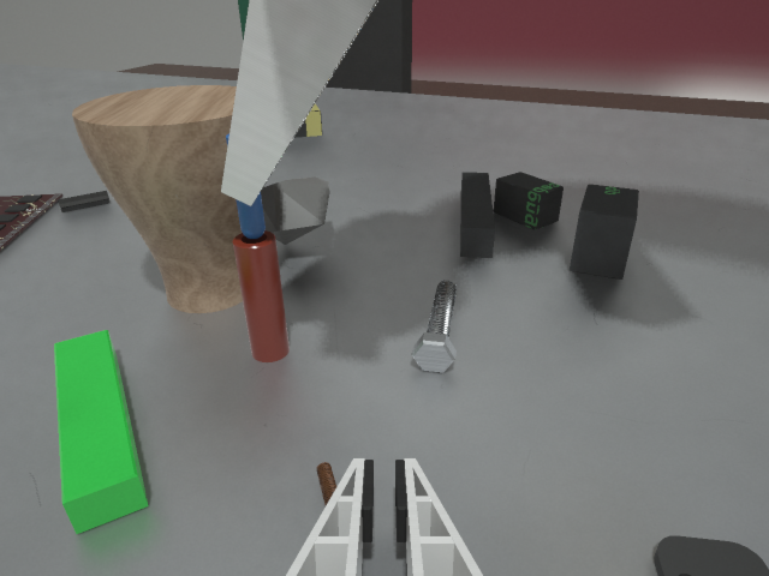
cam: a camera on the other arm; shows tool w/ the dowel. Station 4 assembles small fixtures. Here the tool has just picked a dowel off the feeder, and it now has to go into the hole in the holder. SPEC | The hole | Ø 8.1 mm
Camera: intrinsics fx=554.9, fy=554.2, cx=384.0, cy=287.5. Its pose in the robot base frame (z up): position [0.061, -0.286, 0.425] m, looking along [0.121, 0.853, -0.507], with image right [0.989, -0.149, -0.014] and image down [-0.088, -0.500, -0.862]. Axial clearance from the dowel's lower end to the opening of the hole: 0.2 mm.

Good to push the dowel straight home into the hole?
Yes. It's lined up and straight, so slide it straight in.

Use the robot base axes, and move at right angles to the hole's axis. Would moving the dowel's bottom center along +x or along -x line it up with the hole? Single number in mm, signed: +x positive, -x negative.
-0.2

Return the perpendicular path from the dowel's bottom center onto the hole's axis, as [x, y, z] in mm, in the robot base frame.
[-0.2, -0.1, 0.0]

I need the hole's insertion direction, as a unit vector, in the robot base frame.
[0.00, 0.00, -1.00]
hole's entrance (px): (254, 238)
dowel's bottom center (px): (254, 237)
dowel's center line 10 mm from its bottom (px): (250, 207)
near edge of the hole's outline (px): (254, 243)
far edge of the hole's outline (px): (253, 232)
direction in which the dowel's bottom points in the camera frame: [0.02, 0.86, 0.51]
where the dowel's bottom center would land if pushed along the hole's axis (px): (254, 238)
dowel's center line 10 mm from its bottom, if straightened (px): (250, 207)
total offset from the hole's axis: 0.2 mm
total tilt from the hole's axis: 0 deg
